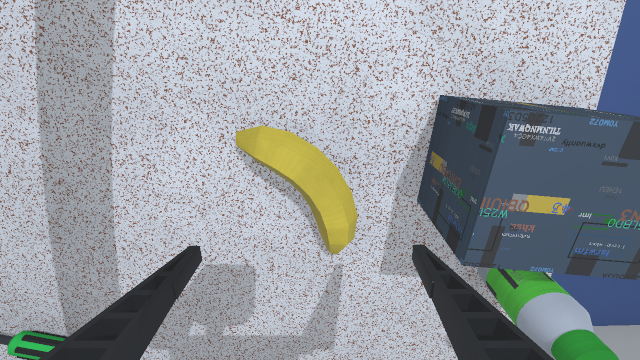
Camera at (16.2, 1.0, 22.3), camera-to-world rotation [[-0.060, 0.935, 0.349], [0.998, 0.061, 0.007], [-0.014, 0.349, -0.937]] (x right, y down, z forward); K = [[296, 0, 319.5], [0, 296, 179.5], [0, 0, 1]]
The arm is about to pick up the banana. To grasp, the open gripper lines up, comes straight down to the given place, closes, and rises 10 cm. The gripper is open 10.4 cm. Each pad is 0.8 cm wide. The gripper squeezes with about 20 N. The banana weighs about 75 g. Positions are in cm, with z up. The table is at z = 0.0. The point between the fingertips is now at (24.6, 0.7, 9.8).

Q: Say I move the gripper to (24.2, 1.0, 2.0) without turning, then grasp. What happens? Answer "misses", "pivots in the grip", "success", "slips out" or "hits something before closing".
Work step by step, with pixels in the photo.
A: Open fingertips: (246, 186) and (387, 185)
Their height above the table: 2.0 cm
Way in: clear.
The fingers overlap it by 1.0 cm from their tips.
They meet a corner or a slope.
That's too steep for friction to hold.
Answer: slips out

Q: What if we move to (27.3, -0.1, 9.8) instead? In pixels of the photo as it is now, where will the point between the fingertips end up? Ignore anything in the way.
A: (288, 294)

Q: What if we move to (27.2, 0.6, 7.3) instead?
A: (305, 264)

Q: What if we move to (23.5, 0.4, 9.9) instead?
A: (301, 232)

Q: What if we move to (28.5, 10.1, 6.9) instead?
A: (454, 286)

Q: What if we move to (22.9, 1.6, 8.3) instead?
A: (326, 207)

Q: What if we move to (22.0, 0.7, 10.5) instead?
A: (307, 210)

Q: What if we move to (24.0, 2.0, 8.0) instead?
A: (332, 223)

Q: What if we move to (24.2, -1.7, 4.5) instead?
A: (275, 197)
